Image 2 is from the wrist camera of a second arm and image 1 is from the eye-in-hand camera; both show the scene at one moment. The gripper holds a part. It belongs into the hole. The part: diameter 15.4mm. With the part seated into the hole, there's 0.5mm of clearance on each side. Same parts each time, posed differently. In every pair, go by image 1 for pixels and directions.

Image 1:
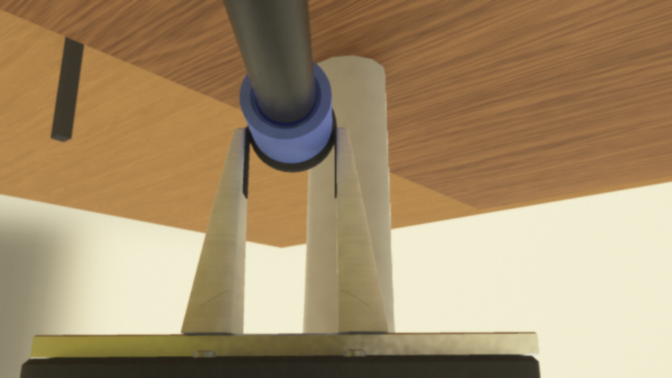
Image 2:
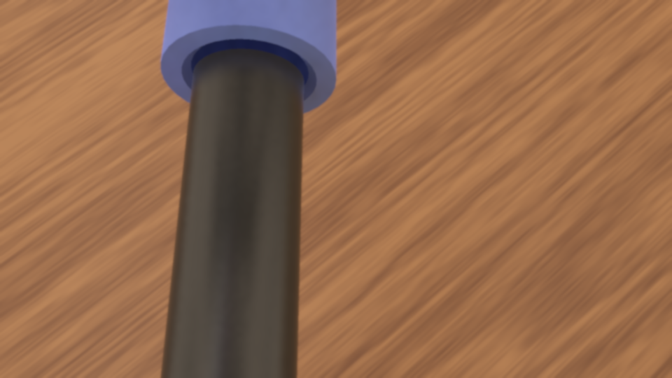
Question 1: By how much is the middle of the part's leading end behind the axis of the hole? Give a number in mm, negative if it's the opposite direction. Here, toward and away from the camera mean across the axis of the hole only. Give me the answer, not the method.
+0.2
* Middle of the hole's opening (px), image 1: (285, 95)
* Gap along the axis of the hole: 0.2 mm

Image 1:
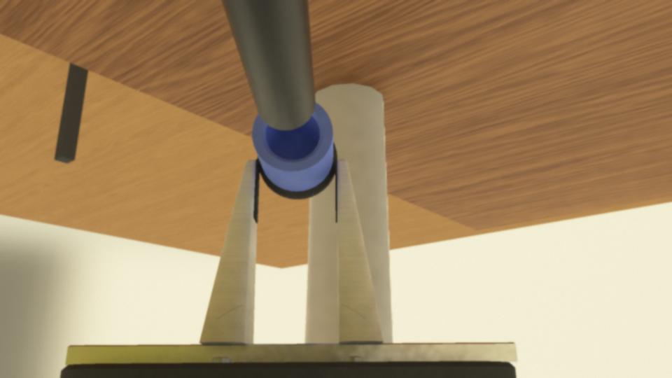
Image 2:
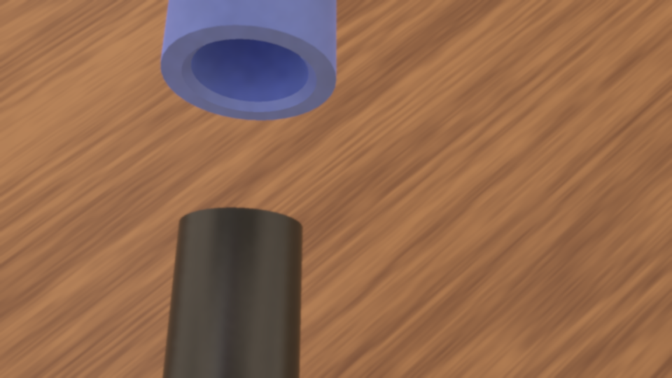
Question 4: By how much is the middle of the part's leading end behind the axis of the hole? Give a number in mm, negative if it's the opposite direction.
0.0
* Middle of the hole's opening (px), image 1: (292, 132)
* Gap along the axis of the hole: 21.6 mm

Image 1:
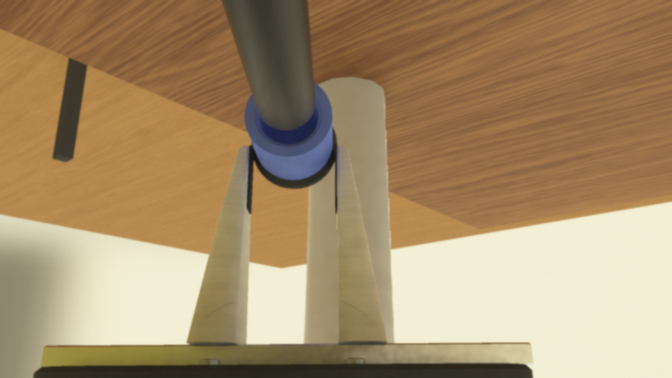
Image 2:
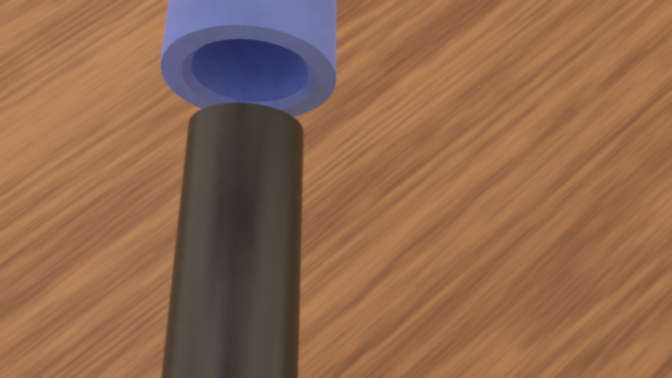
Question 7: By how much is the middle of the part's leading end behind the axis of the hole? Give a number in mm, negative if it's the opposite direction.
0.0
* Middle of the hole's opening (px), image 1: (288, 114)
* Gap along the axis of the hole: 8.1 mm
